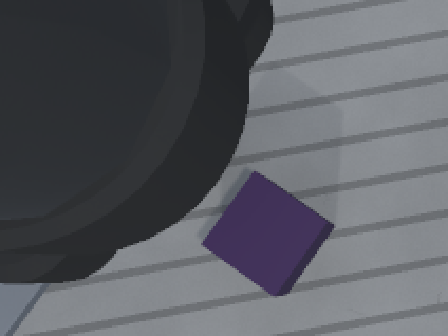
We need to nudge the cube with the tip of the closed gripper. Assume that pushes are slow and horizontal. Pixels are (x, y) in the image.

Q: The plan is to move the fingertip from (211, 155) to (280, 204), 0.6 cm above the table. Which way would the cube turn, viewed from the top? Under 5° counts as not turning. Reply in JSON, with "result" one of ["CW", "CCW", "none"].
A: {"result": "CW"}
